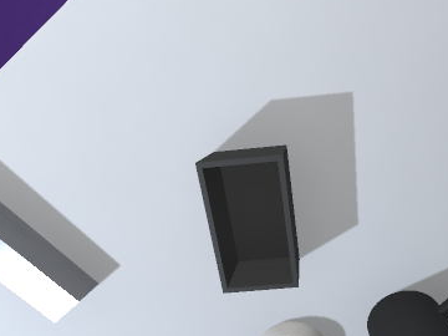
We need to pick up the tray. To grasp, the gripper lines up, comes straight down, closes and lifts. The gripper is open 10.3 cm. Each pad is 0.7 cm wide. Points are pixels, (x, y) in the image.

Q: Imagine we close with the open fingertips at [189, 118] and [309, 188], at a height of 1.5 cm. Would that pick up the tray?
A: No
